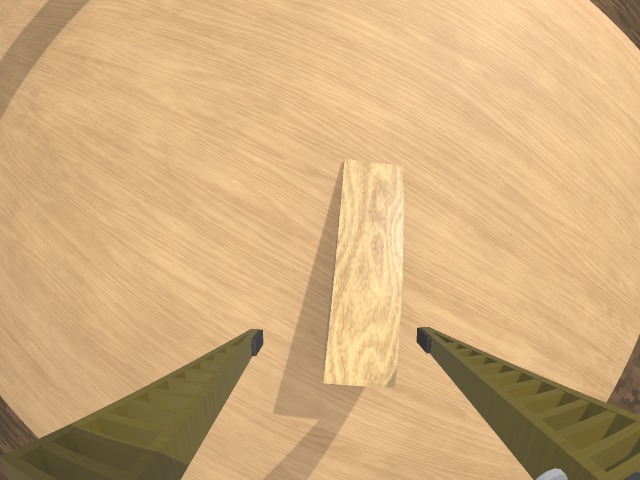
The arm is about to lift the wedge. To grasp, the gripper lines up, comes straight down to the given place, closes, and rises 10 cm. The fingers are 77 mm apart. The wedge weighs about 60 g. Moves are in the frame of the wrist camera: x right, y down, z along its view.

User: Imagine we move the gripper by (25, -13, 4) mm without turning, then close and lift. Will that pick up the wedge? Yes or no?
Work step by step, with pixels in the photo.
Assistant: Open fingertips: (313, 309) and (459, 305)
Their height above the table: 30 mm
Way in: clear.
The fingers overlap it by 4 mm from their tips.
Width at the pads: 34 mm
Once gripped, the pads press on it head-on.
Weight: about 60 g
Center of mass: (363, 293), 5 mm horizontally from the middle of where it's gripped
The pads can hold that.
Answer: Yes
